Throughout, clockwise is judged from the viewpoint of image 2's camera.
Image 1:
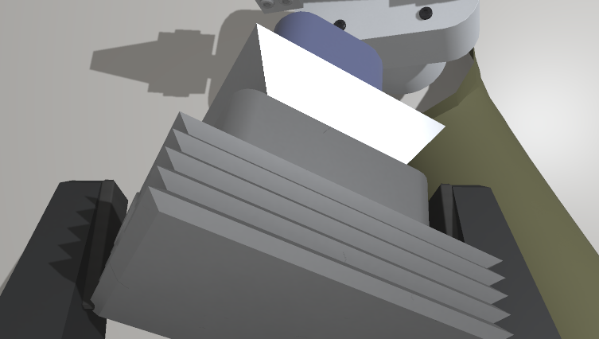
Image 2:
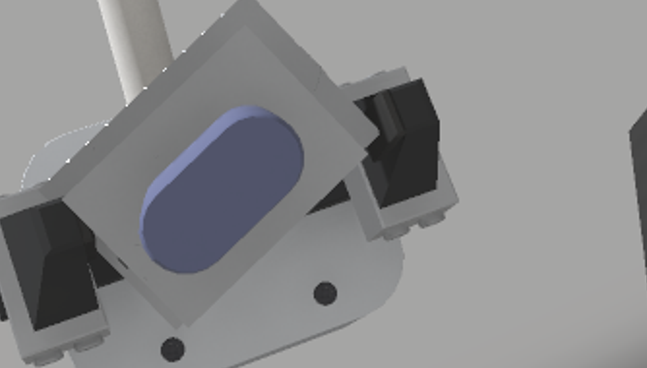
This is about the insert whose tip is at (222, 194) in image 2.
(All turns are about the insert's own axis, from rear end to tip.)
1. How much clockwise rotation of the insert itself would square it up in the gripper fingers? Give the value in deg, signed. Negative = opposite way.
26
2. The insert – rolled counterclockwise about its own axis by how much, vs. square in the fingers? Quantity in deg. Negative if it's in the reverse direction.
26
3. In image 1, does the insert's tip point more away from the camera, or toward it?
away
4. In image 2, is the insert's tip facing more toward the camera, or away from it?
toward
